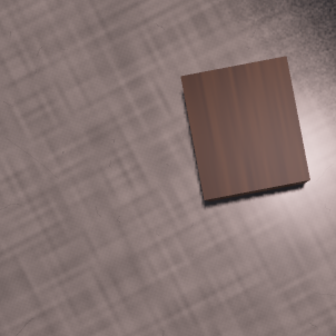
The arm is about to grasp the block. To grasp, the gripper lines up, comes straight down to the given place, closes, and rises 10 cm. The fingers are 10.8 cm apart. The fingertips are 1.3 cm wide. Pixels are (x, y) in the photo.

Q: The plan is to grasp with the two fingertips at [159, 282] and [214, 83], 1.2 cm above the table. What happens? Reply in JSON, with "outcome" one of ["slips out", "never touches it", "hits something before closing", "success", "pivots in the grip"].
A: {"outcome": "hits something before closing"}
